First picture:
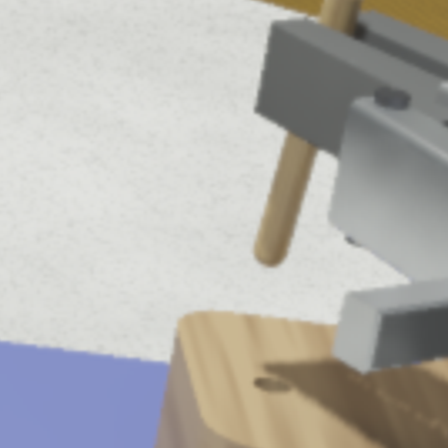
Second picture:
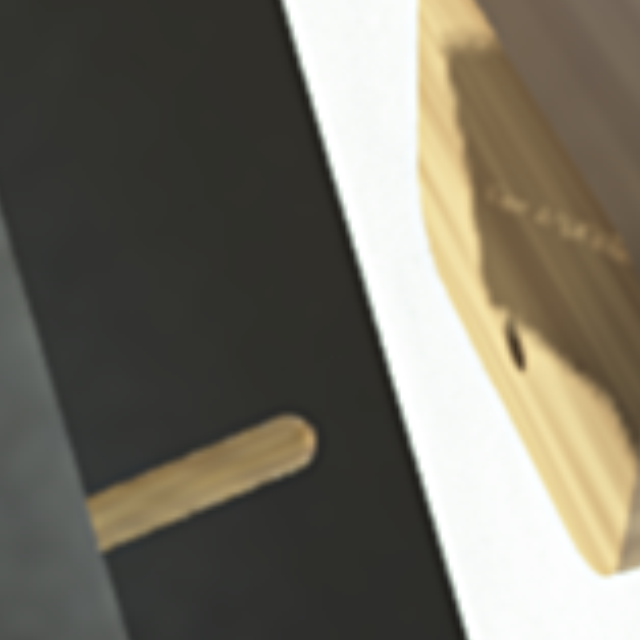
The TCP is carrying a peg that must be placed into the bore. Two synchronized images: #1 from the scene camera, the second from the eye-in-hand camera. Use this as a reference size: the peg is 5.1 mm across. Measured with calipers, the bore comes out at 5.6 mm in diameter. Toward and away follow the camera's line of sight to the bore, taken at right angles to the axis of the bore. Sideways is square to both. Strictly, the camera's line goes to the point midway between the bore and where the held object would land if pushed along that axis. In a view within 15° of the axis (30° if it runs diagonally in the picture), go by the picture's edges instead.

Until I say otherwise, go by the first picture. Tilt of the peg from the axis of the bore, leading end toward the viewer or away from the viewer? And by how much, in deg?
Away, 10°
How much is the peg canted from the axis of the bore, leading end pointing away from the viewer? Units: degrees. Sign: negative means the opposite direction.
10
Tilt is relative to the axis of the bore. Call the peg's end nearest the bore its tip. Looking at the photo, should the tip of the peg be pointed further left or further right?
It should be pointed further right.
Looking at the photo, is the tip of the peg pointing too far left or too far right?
It's pointing too far left.
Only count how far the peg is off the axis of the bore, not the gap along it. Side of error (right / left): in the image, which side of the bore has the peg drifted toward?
Left
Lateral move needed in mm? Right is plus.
4.1 mm
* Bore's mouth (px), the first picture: (271, 385)
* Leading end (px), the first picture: (266, 264)
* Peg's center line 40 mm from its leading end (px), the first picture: (332, 40)
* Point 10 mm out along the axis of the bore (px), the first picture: (283, 327)
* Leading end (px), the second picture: (310, 433)
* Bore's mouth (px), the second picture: (514, 345)
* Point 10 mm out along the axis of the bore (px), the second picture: (411, 374)
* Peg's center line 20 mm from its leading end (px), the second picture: (126, 511)
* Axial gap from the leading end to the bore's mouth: 20.3 mm
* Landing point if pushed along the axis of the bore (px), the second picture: (513, 375)
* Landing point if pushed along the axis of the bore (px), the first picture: (243, 382)
